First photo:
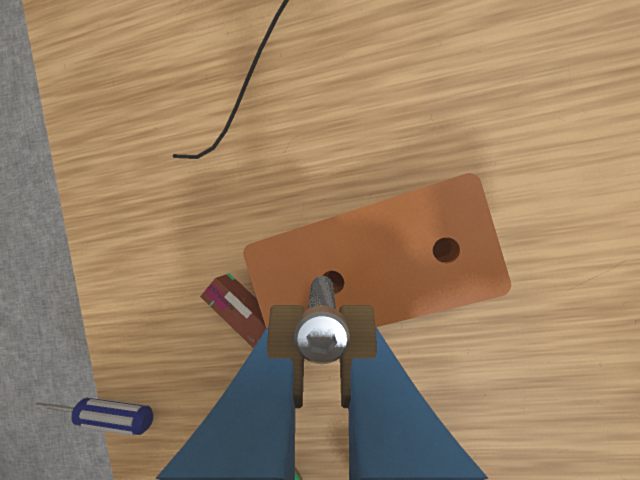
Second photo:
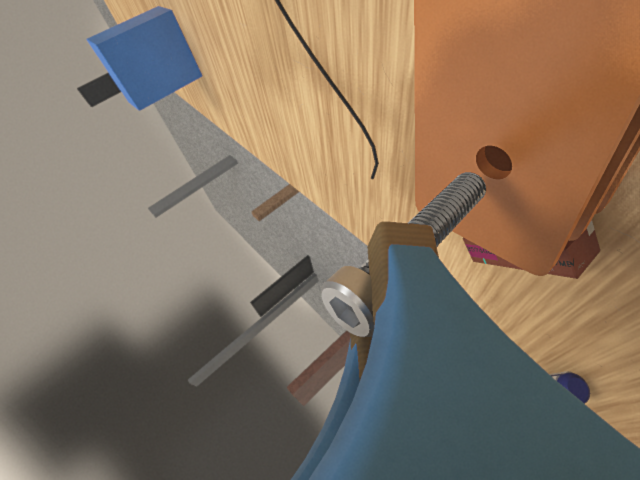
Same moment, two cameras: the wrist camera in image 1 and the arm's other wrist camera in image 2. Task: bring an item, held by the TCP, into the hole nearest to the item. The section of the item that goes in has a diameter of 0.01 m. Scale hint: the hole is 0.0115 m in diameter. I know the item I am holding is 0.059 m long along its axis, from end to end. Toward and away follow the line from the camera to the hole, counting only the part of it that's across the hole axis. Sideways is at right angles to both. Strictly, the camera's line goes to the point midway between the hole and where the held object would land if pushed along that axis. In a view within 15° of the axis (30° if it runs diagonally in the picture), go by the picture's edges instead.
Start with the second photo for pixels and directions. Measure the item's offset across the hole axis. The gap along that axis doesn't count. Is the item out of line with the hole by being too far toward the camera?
No
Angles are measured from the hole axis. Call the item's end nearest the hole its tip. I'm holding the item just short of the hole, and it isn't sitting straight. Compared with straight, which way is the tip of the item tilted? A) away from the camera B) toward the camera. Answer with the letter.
A
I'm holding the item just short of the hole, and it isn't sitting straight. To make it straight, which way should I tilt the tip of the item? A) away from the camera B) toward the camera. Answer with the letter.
B
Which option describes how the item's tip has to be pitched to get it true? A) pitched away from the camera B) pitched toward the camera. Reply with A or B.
B
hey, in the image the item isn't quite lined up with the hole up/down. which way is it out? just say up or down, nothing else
down
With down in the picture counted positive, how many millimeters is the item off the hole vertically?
1 mm
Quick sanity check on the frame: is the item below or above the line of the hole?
Below
